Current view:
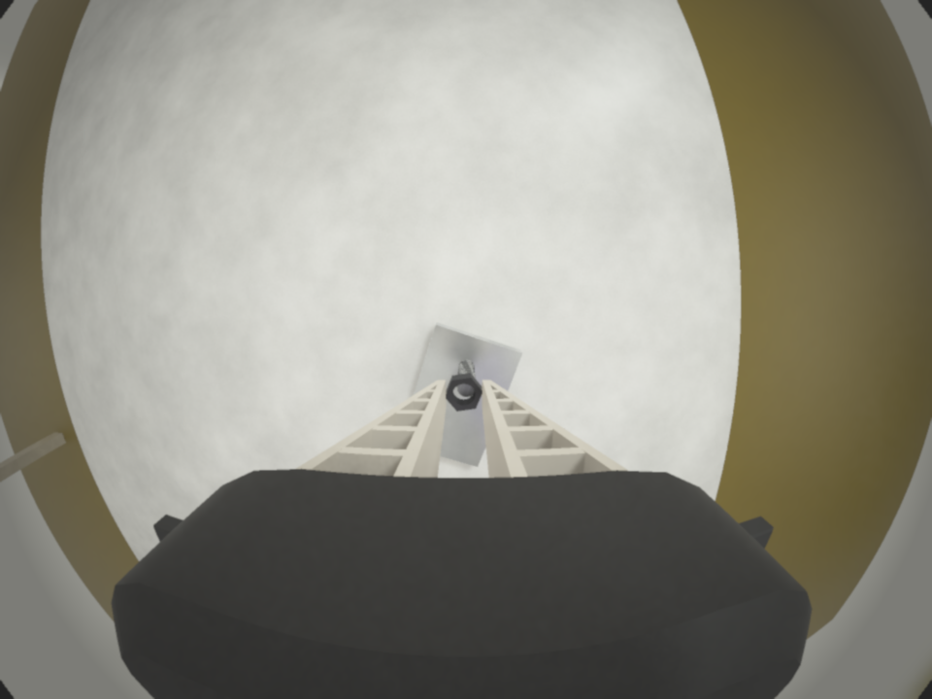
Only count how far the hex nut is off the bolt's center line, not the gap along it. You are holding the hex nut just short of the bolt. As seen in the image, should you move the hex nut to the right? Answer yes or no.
Yes
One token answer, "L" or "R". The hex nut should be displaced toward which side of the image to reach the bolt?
R
